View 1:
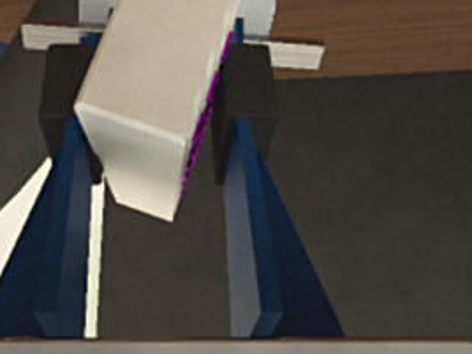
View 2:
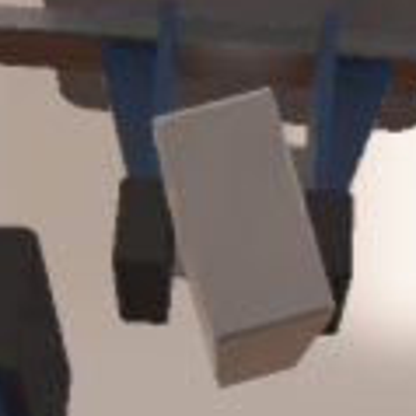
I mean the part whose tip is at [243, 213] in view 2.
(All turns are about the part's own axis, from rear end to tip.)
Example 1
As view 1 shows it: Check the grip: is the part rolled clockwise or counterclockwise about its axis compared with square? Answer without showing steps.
Clockwise
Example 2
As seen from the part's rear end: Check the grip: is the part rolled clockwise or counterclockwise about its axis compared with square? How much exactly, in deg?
Clockwise, 20 deg
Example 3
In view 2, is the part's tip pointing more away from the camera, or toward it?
Toward
